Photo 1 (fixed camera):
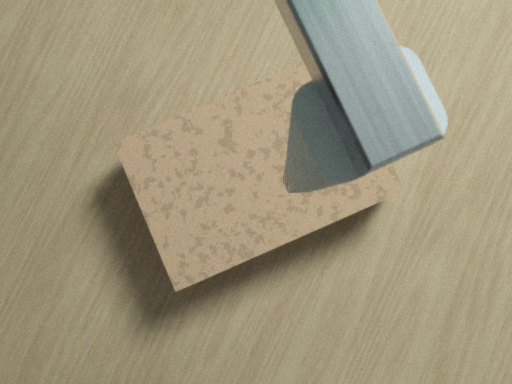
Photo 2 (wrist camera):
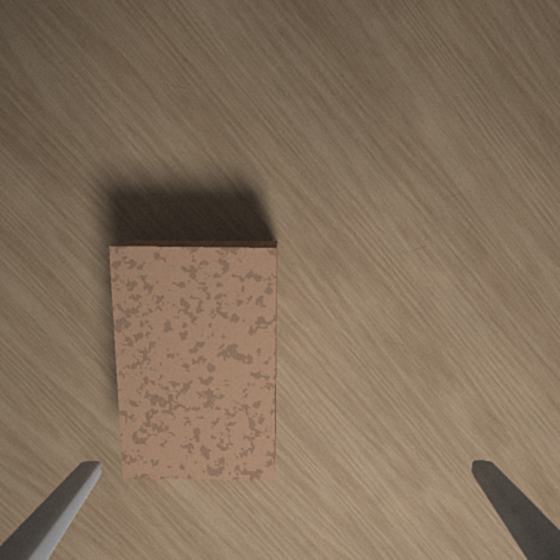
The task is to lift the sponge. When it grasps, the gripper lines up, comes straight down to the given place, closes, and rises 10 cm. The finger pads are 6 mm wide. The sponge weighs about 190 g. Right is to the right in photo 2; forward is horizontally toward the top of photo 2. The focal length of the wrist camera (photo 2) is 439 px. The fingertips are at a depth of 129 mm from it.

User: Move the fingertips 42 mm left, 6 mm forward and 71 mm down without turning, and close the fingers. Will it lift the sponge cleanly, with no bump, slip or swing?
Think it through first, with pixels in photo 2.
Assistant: Open fingertips: (71, 360) and (312, 359)
Their height above the table: 27 mm
Way in: clear.
The fingers overlap it by 3 mm from their tips.
Width at the pads: 70 mm
Once gripped, the pads press on it head-on.
Weight: about 190 g
Center of mass: (202, 357), 3 mm horizontally from the middle of where it's gripped
The pads can hold that.
Answer: Yes

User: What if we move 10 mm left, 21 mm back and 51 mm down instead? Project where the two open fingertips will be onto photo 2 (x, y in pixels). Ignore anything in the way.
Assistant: (130, 439) and (392, 438)

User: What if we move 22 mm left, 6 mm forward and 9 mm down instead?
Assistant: (40, 432) and (390, 431)
